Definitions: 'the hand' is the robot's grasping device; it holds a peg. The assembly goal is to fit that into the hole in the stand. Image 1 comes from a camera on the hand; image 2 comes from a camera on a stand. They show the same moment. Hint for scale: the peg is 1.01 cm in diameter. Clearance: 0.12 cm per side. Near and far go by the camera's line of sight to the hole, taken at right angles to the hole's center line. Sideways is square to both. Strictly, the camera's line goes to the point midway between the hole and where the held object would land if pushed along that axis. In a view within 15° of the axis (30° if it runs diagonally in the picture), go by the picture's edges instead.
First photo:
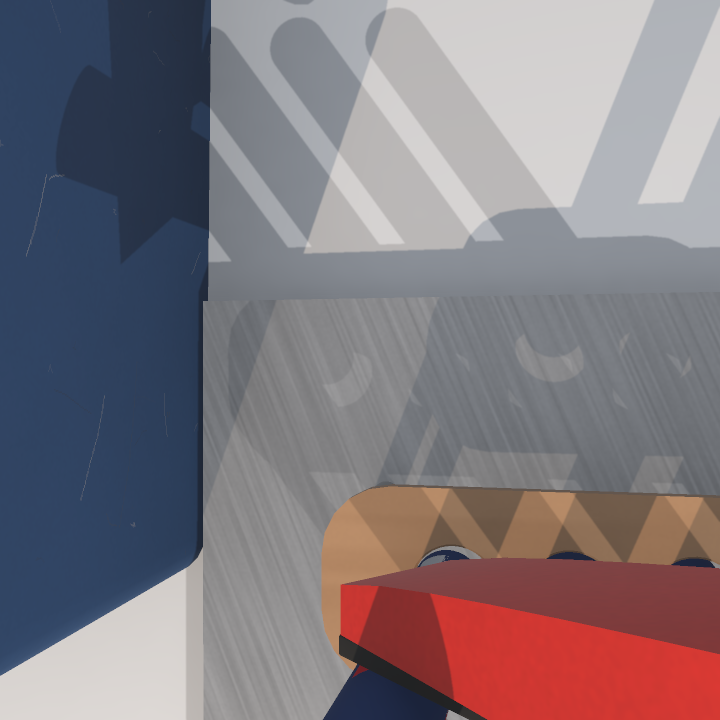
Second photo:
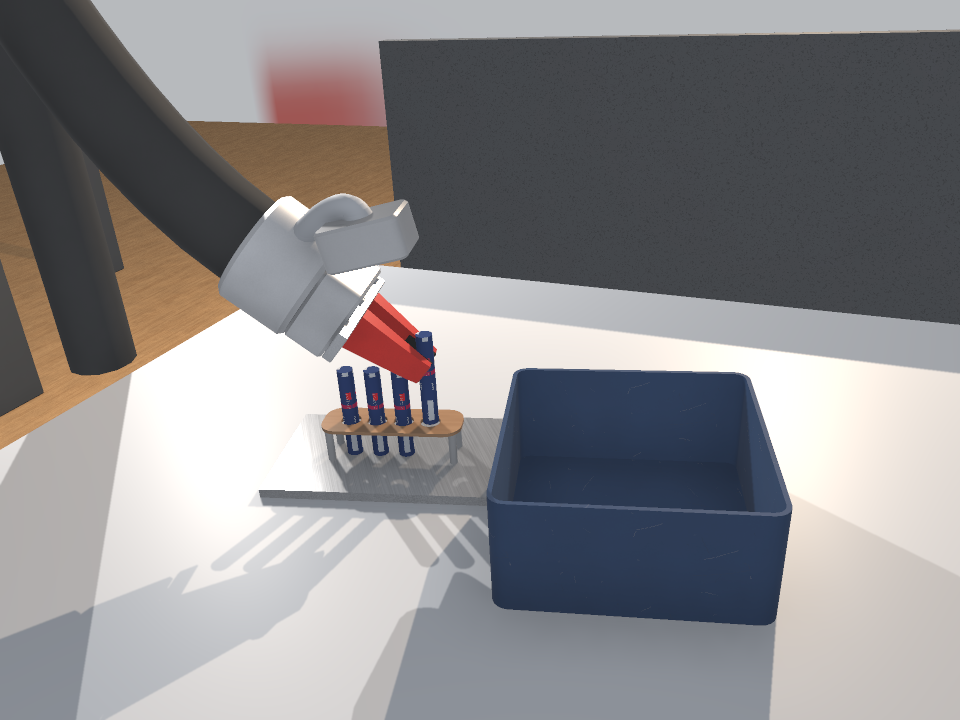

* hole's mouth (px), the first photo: [453, 588]
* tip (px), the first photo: [447, 583]
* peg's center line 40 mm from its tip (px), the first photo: [397, 697]
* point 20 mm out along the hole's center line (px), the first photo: [435, 634]
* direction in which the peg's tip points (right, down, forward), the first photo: [0.22, 0.00, 0.98]
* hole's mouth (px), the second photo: [430, 421]
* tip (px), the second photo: [431, 420]
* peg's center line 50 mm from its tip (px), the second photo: [424, 348]
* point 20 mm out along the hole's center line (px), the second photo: [427, 393]
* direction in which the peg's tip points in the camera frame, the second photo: [0.05, 0.90, 0.44]
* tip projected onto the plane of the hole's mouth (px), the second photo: [431, 422]
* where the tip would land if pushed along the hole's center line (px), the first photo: [448, 581]
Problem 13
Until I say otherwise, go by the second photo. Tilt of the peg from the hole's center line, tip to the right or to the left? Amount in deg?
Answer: 0°
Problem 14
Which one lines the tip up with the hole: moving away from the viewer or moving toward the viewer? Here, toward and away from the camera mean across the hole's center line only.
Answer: away
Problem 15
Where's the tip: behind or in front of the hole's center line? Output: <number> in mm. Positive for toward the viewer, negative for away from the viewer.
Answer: 1.1
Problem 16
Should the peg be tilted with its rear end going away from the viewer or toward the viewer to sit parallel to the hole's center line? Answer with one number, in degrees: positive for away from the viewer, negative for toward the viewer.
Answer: 0
